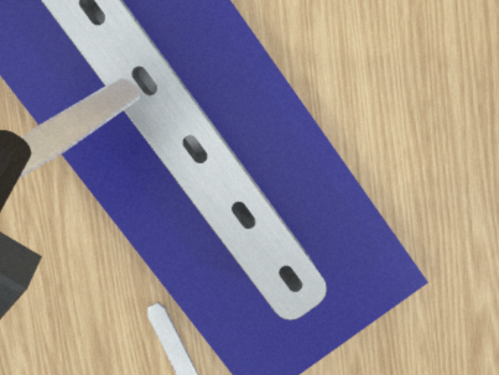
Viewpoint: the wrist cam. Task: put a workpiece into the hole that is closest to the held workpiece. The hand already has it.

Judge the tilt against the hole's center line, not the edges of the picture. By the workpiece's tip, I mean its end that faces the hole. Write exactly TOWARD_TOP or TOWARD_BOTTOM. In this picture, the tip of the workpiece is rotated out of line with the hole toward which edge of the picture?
TOWARD_TOP

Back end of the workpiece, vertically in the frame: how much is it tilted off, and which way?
13°, down

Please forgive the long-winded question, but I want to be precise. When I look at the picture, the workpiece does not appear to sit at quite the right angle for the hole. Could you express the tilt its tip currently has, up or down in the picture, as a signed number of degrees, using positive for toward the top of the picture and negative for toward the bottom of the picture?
+13°

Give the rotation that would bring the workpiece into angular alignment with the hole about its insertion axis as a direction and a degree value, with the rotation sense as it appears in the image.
clockwise 12 deg

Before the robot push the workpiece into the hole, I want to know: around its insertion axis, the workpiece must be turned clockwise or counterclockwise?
Clockwise

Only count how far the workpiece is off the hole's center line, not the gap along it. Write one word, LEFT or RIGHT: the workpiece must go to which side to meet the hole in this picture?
RIGHT

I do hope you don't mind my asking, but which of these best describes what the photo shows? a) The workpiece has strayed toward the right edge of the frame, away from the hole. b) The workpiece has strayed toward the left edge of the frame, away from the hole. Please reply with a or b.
b

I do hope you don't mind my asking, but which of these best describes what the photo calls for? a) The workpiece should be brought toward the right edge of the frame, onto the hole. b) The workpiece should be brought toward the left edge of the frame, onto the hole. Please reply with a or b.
a

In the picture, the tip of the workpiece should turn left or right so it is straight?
left

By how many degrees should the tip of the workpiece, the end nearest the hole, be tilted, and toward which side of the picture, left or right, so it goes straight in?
18° to the left

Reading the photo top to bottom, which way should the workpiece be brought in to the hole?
Toward the top

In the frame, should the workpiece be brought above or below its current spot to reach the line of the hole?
Above
